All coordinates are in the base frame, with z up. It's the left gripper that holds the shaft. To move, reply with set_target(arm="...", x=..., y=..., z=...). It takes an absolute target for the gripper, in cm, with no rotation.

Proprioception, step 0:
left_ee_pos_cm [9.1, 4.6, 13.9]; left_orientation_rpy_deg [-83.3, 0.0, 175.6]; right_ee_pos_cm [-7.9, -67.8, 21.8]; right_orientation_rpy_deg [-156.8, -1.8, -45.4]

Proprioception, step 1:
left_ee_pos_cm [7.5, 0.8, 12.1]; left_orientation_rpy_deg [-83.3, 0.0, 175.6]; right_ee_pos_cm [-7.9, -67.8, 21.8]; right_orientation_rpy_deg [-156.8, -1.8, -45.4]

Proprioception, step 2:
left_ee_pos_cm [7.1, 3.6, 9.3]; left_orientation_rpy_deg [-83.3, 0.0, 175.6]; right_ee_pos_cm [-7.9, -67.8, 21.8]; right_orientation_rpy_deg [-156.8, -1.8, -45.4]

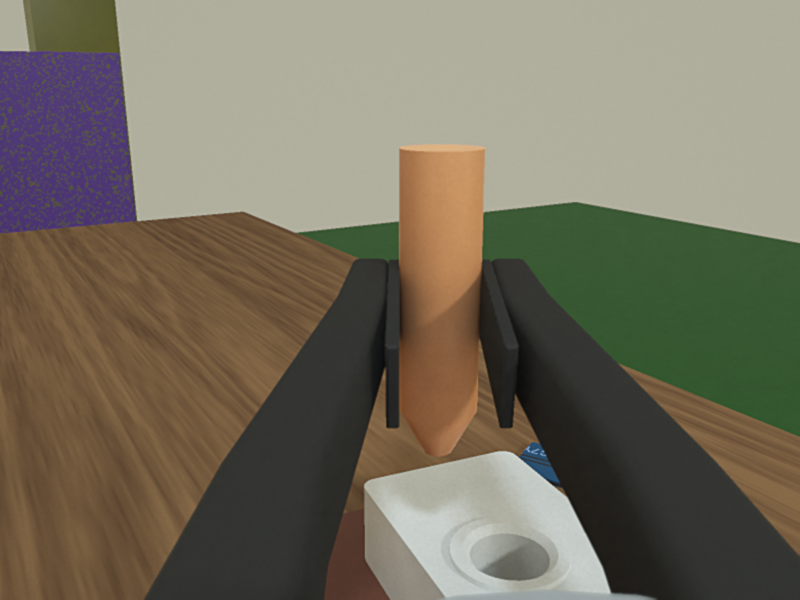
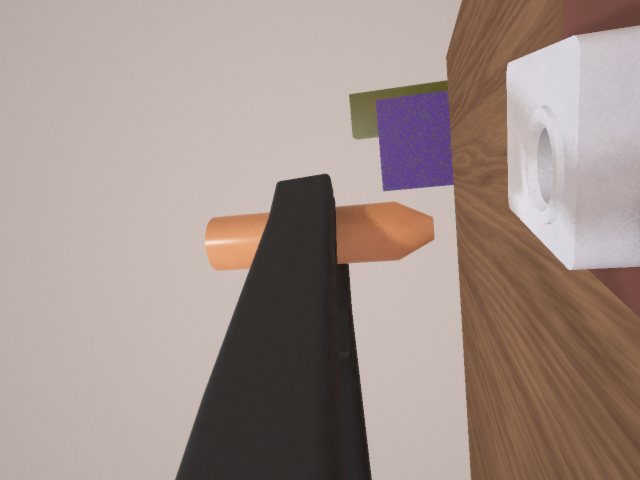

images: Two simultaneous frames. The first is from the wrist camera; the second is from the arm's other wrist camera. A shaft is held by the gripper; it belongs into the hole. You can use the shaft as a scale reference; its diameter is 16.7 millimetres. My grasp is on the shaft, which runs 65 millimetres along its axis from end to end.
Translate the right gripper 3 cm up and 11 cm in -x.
set_target(arm="right", x=-18.9, y=-67.8, z=24.8)
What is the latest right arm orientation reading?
[-156.8, -1.8, -45.4]
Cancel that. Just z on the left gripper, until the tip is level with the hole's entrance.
set_target(arm="left", x=7.1, y=3.6, z=6.8)
